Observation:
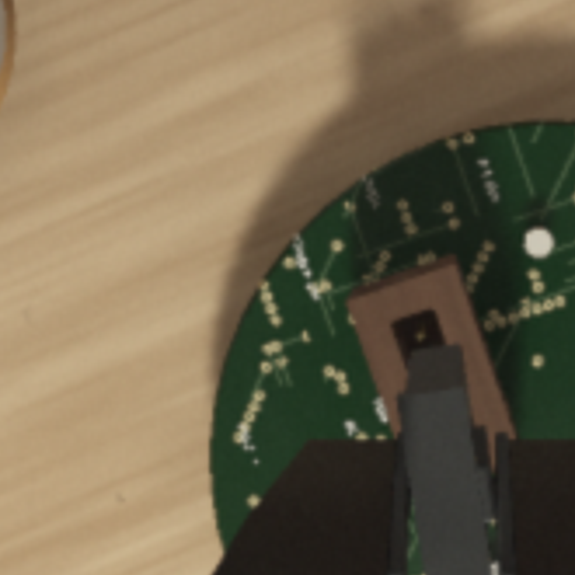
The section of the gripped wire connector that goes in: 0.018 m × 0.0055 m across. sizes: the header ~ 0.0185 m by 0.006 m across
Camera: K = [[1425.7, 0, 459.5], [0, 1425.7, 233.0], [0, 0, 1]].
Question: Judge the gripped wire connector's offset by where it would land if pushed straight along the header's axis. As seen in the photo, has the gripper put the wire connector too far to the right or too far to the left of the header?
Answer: It has put it too far to the right.
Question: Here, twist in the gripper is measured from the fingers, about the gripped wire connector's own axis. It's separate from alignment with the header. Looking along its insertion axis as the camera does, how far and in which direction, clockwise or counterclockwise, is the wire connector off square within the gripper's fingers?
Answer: It's 9° counterclockwise off square in the fingers.
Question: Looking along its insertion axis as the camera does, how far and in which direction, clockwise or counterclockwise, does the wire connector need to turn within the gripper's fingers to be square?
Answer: It needs to turn 9° clockwise in the fingers.
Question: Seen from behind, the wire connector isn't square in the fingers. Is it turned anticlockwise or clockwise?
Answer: anticlockwise
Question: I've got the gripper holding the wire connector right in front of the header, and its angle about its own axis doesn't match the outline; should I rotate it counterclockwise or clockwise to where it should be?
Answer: Rotate it 10° counterclockwise.
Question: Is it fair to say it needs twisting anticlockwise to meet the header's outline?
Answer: Yes
